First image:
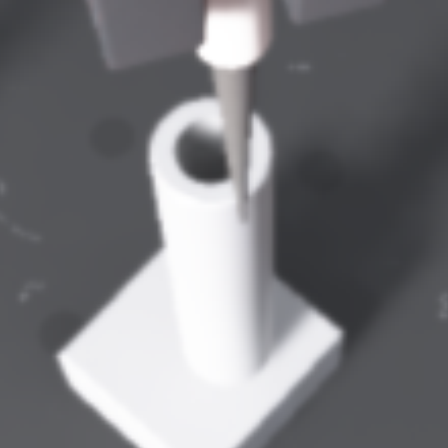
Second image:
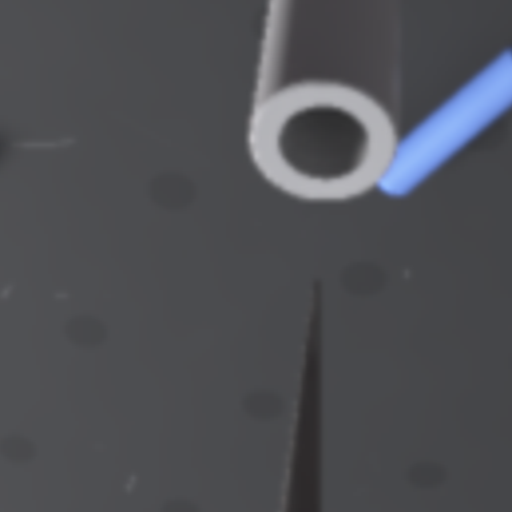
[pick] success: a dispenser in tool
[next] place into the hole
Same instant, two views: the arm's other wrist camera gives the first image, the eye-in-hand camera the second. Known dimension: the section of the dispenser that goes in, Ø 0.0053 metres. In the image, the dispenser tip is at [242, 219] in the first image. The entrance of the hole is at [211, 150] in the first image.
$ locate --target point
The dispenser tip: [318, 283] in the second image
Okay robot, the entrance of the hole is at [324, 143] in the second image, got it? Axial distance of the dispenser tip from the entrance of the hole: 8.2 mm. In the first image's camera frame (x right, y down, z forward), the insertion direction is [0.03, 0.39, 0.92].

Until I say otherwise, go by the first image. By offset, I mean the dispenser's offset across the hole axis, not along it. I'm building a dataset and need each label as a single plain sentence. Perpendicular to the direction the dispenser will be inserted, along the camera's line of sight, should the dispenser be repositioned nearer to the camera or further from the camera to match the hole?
It should be repositioned further from the camera.

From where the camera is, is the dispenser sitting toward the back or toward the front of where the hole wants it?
front

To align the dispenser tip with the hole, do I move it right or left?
left

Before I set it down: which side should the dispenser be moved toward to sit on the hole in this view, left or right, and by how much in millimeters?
Left, 3.6 millimeters
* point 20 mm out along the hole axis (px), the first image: [205, 82]
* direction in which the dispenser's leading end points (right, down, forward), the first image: [0.03, 0.39, 0.92]
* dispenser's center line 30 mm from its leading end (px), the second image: [304, 463]
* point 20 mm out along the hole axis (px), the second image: [315, 246]
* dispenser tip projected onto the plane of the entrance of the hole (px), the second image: [321, 241]
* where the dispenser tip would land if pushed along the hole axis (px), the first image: [243, 243]
